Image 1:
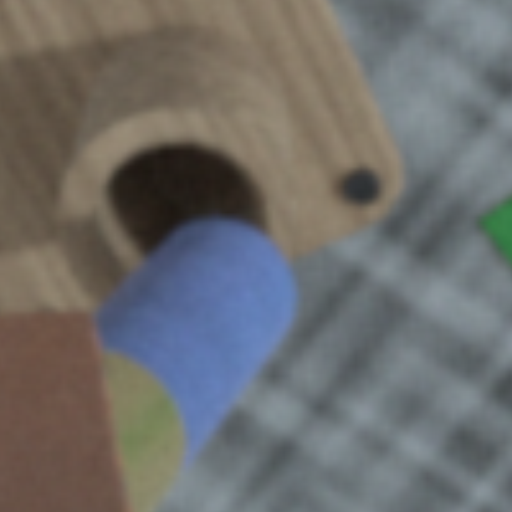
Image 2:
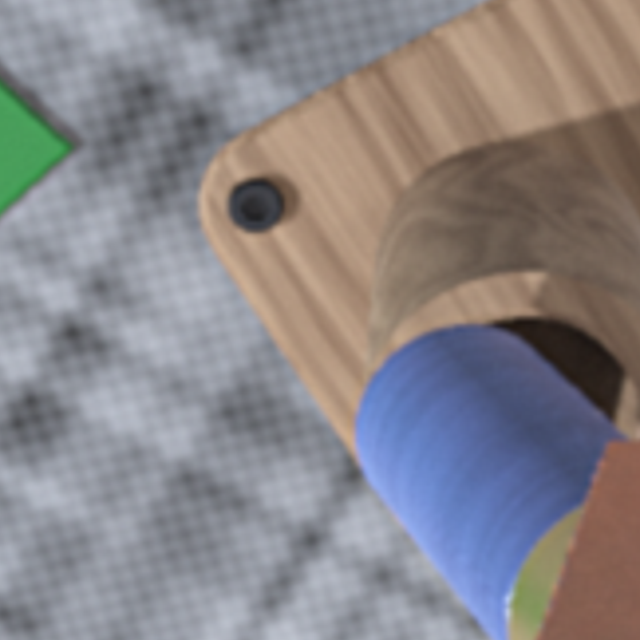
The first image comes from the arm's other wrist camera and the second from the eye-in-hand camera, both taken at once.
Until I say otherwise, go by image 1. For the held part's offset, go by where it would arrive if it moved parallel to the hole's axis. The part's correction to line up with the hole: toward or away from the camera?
Toward
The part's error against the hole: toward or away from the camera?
Away
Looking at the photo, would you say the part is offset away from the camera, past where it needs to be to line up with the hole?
Yes
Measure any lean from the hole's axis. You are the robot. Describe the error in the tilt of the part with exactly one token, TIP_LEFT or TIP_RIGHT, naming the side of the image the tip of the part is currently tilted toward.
TIP_RIGHT
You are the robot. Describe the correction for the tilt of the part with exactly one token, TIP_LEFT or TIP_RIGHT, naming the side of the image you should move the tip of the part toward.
TIP_LEFT
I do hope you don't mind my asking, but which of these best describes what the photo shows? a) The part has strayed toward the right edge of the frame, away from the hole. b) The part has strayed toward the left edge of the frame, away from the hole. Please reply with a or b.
a
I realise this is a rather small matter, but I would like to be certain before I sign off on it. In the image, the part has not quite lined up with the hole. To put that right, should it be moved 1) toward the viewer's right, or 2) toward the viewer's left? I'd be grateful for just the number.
2
